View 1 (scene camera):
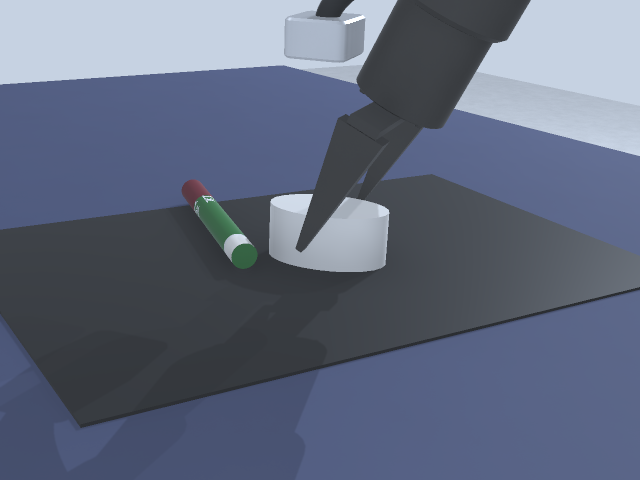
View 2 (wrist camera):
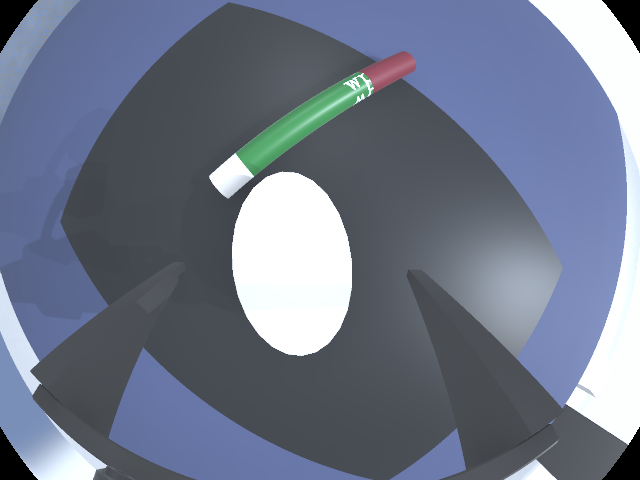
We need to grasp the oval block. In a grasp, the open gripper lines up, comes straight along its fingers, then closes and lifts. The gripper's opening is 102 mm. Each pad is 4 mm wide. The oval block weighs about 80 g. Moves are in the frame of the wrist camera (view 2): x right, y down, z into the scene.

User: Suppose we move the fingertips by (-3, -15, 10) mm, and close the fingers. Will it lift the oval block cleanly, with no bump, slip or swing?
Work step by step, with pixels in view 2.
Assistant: Open fingertips: (189, 234) and (394, 239)
Their height above the table: 13 mm
Way in: clear.
The fingers overlap it by 24 mm from their tips.
Width at the pads: 46 mm
Once gripped, the pads press on it head-on.
Weight: about 80 g
Center of mass: (294, 263)
The pads can hold that.
Answer: Yes.

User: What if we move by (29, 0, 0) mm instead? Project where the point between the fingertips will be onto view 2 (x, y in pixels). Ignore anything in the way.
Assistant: (360, 271)
